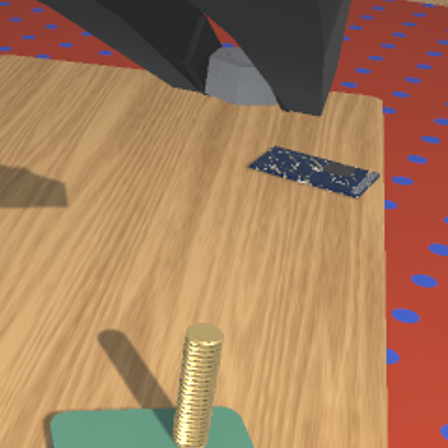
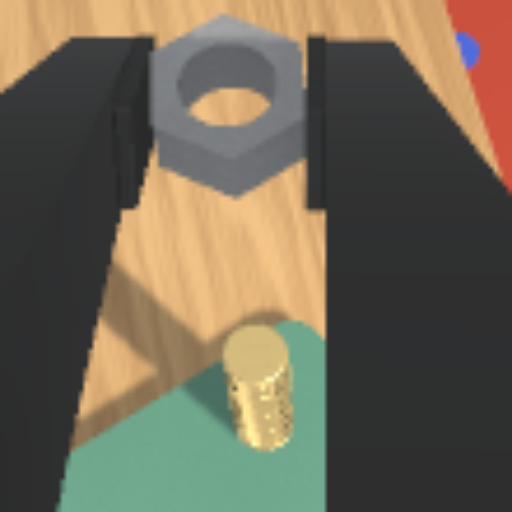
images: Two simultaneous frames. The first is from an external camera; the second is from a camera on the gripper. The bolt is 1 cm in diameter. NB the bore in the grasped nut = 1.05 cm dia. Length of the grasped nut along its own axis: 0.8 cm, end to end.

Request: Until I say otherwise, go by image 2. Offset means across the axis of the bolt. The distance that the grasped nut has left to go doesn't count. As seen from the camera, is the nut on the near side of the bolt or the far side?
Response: far
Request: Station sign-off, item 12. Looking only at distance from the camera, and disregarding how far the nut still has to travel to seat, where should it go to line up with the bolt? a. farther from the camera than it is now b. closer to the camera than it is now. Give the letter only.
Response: b
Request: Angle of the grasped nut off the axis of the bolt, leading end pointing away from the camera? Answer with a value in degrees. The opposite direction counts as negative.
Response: -4
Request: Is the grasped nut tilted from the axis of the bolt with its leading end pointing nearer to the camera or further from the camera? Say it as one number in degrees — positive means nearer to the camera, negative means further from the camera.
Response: 4
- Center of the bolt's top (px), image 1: [205, 332]
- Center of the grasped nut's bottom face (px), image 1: [244, 94]
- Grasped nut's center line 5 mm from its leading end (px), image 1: [248, 72]
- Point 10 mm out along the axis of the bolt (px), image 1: [209, 300]
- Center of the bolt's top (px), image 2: [255, 353]
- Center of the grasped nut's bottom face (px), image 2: [231, 127]
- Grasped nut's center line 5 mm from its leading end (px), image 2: [229, 102]
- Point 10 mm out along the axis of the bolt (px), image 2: [251, 329]
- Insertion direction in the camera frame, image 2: [0.00, 0.61, 0.79]
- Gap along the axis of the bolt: 64 mm
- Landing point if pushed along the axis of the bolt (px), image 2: [255, 331]
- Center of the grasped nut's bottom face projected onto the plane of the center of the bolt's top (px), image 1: [210, 326]
